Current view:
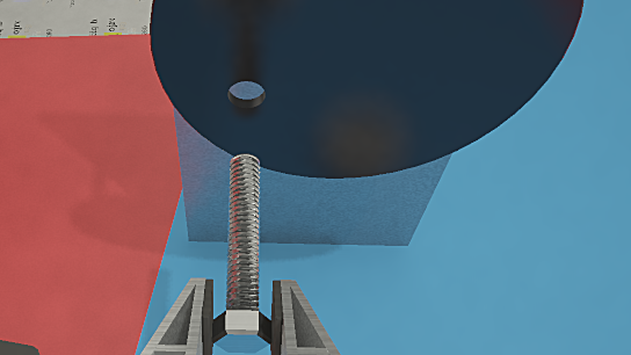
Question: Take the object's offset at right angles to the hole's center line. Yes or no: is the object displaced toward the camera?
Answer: No
